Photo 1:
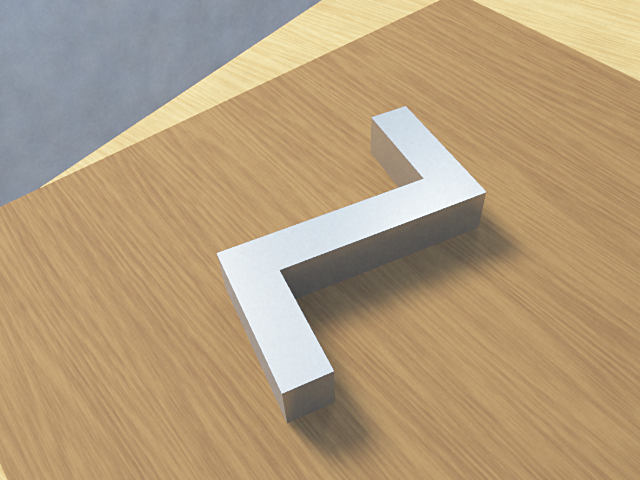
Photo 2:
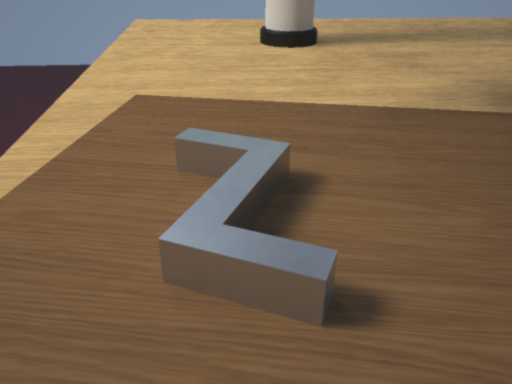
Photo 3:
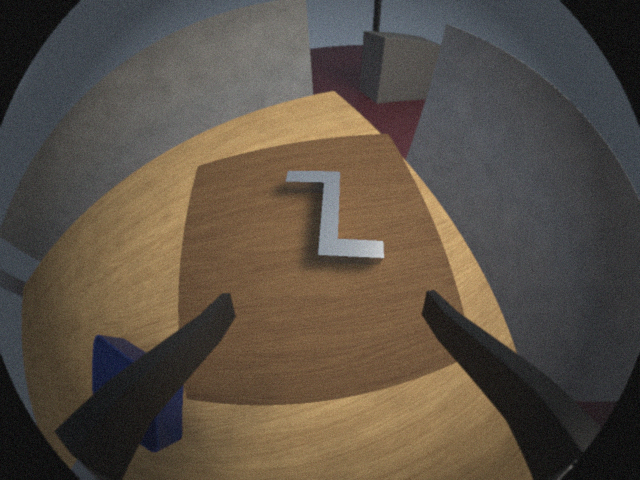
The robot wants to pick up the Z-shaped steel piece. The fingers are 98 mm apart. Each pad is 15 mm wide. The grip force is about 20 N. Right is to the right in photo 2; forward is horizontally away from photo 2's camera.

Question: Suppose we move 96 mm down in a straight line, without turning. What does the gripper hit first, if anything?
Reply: Nothing
